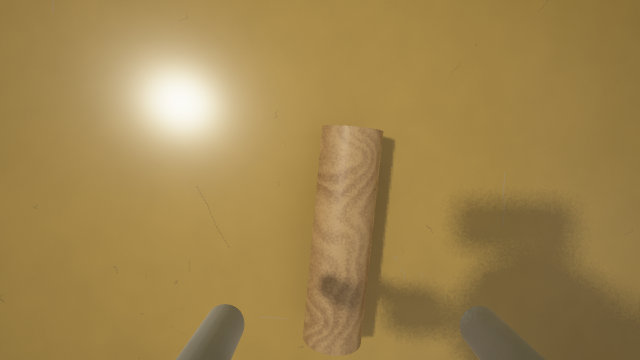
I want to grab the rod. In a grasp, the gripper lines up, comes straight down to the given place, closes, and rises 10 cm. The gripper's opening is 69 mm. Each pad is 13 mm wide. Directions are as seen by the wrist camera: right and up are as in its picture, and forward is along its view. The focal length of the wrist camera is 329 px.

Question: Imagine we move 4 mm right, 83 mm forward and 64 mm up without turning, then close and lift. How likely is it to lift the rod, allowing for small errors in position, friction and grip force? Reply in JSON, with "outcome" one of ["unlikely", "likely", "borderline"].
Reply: {"outcome": "likely"}
